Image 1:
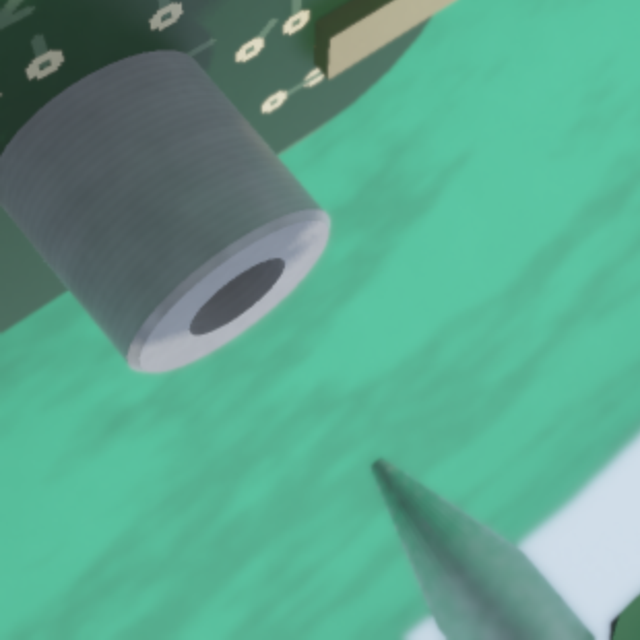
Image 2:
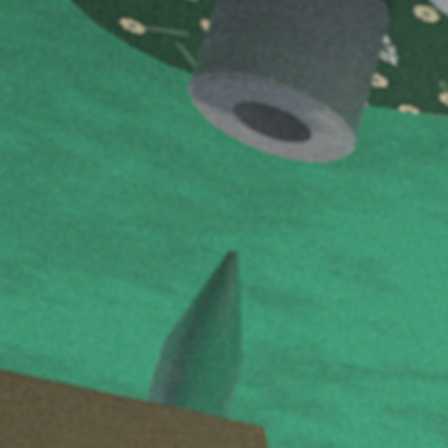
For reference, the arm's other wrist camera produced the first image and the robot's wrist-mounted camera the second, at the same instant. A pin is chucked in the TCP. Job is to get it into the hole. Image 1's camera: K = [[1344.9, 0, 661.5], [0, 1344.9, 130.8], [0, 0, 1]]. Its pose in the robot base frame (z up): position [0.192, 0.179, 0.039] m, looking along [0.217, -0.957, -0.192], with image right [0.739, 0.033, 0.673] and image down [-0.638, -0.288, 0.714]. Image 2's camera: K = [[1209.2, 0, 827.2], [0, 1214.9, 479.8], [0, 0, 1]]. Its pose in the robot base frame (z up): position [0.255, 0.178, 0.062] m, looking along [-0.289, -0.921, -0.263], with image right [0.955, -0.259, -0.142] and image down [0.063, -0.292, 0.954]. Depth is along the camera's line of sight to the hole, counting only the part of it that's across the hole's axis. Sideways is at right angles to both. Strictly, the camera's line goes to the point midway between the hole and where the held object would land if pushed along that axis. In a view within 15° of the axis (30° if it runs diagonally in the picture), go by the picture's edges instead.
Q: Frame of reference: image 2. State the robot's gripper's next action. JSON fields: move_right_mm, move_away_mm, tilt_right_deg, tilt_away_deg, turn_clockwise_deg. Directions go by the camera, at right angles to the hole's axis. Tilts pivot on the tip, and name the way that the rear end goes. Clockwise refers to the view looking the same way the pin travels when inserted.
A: {"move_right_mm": 0.0, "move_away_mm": 0.0, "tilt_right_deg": 0, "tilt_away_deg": 0, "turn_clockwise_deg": 0}
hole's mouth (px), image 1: [238, 296]
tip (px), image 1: [375, 462]
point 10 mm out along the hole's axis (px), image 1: [362, 447]
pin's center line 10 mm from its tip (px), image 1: [508, 622]
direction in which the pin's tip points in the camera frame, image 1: [-0.67, -0.72, 0.19]
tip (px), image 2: [233, 252]
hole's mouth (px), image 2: [272, 122]
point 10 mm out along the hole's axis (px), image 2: [237, 240]
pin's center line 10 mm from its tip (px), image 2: [196, 378]
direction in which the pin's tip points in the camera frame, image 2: [0.14, -0.95, 0.26]
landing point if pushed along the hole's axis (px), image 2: [272, 122]
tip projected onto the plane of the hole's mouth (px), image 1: [238, 296]
